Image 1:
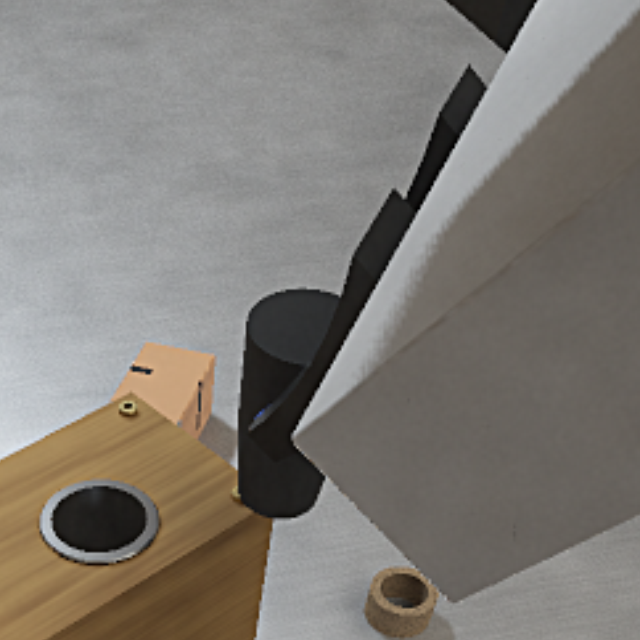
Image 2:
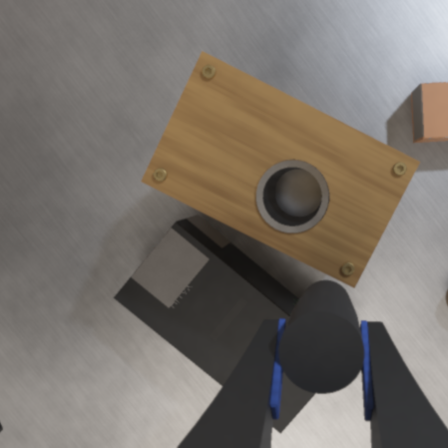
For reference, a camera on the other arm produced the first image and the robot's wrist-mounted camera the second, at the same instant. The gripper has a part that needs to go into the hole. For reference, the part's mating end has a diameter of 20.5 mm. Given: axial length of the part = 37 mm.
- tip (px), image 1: (277, 490)
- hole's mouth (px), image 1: (99, 518)
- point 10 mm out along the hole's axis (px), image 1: (97, 481)
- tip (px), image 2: (326, 303)
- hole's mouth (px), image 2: (292, 196)
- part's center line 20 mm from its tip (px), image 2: (323, 326)
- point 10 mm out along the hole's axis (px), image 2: (290, 198)
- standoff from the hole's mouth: 10.1 mm
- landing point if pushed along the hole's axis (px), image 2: (325, 295)
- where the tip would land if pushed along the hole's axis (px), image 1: (272, 527)
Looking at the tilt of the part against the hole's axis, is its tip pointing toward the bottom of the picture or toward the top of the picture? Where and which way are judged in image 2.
up
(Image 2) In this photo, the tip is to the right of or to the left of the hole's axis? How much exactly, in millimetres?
12.0 mm right
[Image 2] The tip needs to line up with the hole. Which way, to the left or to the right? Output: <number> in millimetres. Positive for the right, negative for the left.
-12.0
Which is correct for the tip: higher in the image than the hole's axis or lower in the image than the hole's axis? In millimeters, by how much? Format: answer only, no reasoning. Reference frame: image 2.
35.7 mm lower
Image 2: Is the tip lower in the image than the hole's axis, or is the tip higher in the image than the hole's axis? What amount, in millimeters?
35.7 mm lower
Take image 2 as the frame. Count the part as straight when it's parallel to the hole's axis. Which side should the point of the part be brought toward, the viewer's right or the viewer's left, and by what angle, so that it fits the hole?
The viewer's left, 1.9°
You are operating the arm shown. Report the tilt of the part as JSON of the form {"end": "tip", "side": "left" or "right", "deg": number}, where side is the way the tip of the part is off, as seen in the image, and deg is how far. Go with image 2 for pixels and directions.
{"end": "tip", "side": "right", "deg": 1.9}
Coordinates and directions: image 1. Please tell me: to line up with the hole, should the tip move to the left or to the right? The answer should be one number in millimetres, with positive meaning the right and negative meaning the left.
-37.7
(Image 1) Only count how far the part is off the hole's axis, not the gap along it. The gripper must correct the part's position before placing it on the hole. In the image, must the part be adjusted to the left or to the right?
To the left
